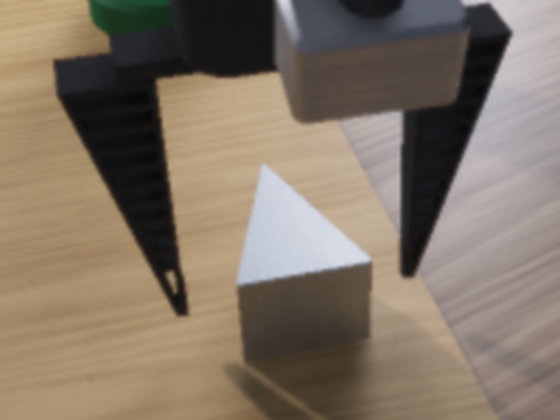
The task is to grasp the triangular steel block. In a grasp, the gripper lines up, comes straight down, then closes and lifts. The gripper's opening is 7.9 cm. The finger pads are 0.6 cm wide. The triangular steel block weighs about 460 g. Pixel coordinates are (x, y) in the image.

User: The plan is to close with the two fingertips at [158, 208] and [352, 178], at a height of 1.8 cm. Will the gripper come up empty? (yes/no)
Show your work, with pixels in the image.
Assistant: Way in: clear.
Between the pads: nothing. They close 0.4 cm to the side of it.
Answer: yes
